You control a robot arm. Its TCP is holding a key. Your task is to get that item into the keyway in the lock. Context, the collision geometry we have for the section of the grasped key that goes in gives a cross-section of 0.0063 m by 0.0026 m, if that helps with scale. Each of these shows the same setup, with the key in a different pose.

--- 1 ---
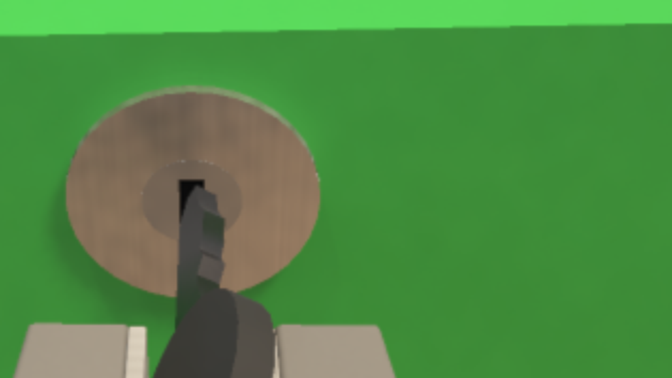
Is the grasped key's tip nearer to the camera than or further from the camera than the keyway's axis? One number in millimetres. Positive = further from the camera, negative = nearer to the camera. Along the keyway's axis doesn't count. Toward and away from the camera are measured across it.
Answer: -4

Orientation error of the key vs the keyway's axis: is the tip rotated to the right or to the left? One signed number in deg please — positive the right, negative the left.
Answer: 1

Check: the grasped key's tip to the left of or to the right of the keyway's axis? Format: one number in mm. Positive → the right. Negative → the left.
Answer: 1
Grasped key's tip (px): (202, 196)
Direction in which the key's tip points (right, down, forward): [0.07, -0.53, 0.84]

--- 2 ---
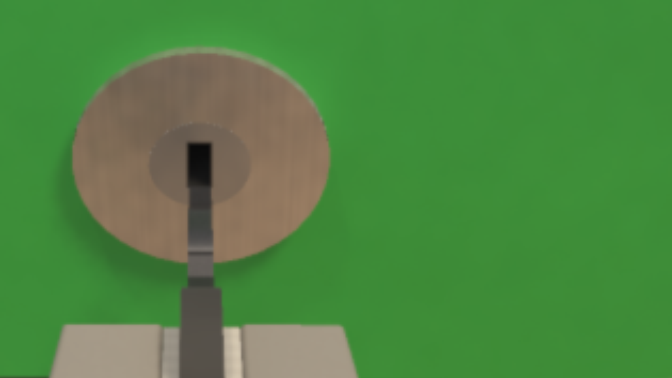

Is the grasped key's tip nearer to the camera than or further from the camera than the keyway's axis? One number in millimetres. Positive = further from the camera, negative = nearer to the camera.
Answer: 0

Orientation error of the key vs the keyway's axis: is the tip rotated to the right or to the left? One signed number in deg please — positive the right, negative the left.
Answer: 0

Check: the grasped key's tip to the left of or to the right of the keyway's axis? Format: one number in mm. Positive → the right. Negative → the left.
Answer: 0
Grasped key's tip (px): (200, 193)
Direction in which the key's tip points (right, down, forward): [0.06, -0.54, 0.84]

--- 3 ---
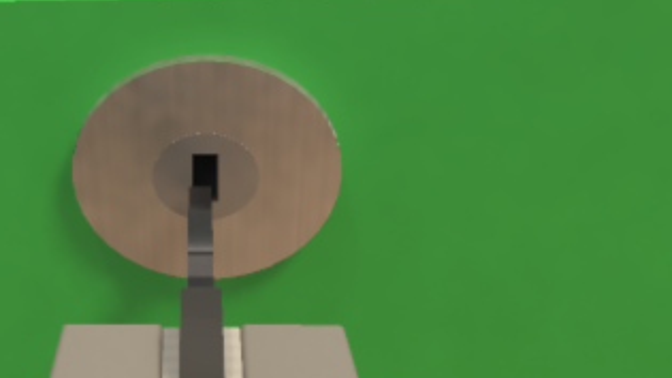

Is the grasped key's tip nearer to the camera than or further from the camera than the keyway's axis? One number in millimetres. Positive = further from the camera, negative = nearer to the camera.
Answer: 2

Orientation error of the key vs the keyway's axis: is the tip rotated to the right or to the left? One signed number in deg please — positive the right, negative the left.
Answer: 0

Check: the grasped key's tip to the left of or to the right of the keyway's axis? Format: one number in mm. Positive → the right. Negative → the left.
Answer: -1
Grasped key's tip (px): (200, 193)
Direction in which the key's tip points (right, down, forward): [0.06, -0.54, 0.84]

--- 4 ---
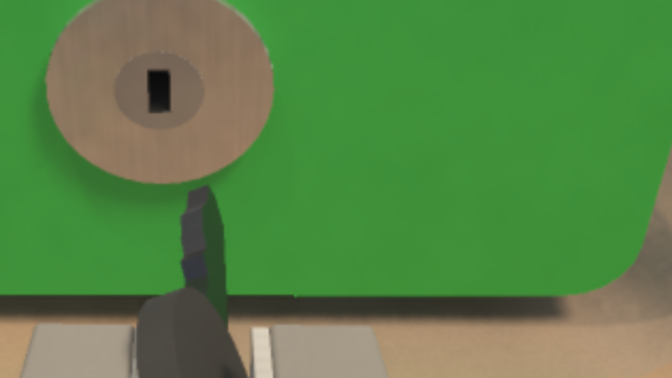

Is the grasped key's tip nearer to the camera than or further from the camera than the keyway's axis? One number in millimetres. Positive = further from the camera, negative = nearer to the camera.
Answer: 0

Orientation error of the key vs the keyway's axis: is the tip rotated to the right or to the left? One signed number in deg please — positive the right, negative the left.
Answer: 0

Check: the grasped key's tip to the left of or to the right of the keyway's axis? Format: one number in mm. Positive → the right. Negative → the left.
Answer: 6
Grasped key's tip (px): (201, 194)
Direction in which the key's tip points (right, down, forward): [0.06, -0.54, 0.84]

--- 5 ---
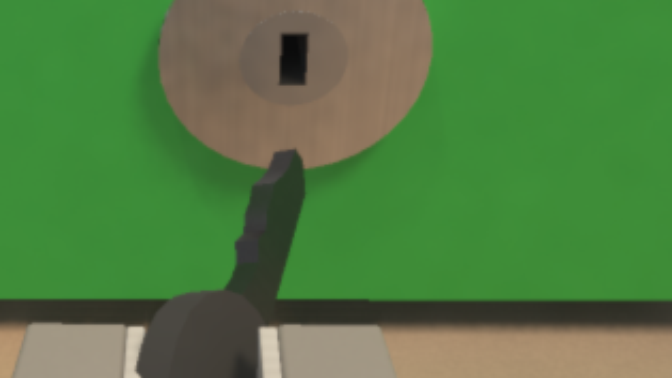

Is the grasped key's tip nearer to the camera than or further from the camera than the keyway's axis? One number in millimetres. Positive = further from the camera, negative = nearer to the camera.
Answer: 6

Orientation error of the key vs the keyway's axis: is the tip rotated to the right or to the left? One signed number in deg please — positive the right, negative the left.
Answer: 19

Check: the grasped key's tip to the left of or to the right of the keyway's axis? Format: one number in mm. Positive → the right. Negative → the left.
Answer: -2
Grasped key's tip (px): (288, 156)
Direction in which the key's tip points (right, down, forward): [0.33, -0.70, 0.63]

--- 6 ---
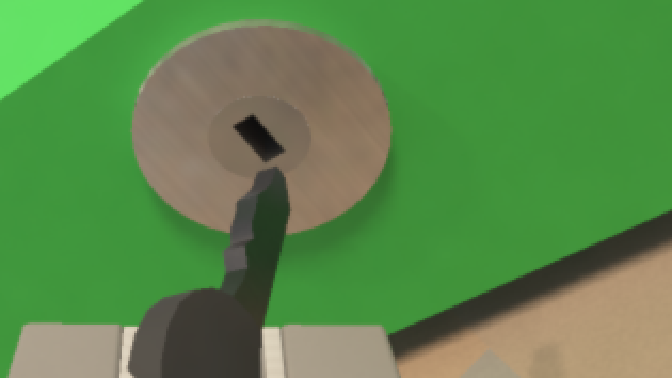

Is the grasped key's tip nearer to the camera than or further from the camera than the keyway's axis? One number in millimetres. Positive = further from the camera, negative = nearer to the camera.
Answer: -1

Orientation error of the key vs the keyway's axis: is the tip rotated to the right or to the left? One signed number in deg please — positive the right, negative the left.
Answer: 11

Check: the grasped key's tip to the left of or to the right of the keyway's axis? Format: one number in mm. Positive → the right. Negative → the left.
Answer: 1
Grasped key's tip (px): (271, 174)
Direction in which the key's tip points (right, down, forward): [0.28, -0.63, 0.73]

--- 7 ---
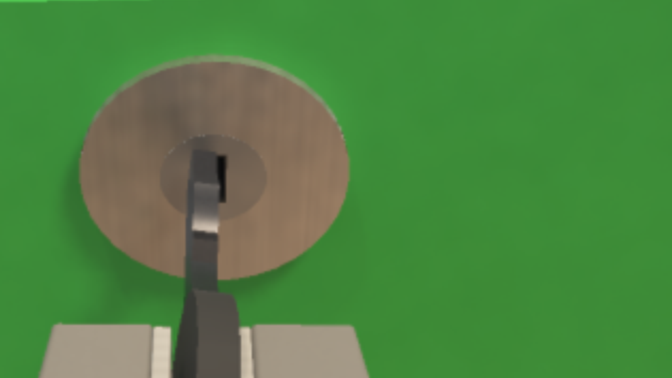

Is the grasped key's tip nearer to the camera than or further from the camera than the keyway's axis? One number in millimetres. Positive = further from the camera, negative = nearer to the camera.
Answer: -4

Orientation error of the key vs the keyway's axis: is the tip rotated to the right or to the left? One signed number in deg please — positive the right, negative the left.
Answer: 1

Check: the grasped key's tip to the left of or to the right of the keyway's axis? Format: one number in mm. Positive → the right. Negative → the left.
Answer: -1
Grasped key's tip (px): (203, 156)
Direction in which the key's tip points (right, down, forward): [0.07, -0.70, 0.71]

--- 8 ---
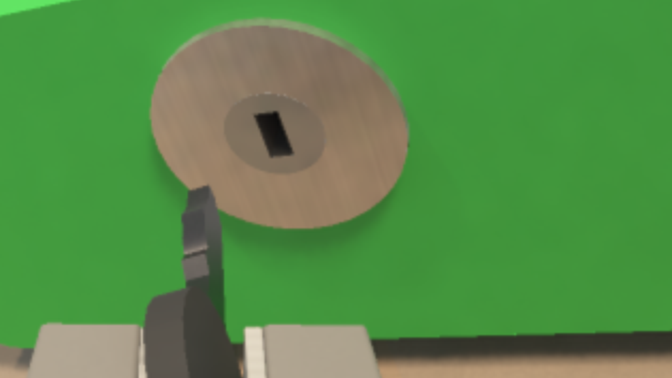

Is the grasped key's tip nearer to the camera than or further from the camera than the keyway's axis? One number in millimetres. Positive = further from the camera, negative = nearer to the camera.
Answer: 3

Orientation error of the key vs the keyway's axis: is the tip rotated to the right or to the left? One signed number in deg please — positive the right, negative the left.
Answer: -12

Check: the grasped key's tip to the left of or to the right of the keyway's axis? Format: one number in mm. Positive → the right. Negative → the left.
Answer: -6
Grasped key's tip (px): (201, 193)
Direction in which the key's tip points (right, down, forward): [0.06, -0.54, 0.84]
